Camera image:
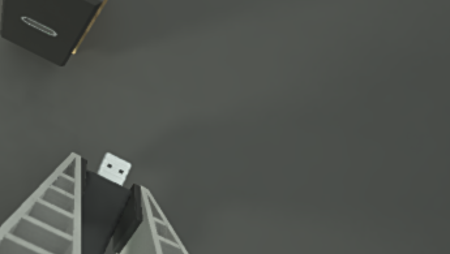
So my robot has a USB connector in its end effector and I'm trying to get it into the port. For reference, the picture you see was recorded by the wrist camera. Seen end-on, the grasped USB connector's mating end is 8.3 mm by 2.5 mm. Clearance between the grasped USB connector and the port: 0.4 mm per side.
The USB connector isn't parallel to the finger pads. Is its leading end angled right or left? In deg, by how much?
0°
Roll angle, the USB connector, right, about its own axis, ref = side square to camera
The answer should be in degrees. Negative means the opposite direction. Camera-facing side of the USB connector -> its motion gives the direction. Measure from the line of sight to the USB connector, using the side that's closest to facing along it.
13
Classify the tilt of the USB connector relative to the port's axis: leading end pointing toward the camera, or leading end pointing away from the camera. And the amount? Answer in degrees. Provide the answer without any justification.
0°
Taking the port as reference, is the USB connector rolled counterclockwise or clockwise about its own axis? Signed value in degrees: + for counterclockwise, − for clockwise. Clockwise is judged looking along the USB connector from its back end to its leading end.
-3
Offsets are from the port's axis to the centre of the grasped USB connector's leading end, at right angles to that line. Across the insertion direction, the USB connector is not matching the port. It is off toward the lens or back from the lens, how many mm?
Back from the lens, 17.1 mm.
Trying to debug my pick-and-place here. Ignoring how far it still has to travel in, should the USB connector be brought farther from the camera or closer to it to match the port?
Closer
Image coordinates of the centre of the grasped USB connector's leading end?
(119, 158)
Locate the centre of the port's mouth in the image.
(39, 26)
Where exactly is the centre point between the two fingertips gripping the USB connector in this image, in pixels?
(100, 188)
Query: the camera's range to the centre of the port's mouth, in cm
14.6 cm
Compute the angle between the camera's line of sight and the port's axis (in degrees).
73°
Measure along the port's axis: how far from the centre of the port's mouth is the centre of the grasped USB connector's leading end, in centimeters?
1.95 cm
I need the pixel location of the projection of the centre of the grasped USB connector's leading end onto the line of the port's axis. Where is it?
(5, 91)
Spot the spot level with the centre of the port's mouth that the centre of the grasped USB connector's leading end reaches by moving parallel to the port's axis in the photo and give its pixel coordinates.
(146, 97)
